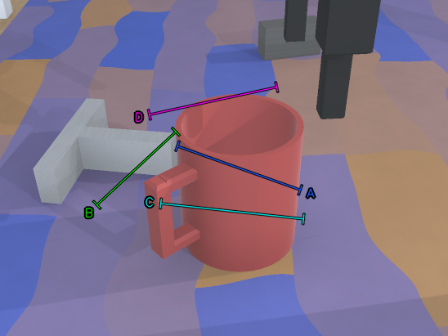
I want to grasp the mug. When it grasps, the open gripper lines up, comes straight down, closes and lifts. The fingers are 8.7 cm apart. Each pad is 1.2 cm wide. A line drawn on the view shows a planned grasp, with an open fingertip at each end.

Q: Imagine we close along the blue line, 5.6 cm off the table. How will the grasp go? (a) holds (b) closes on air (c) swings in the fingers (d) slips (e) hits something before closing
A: a
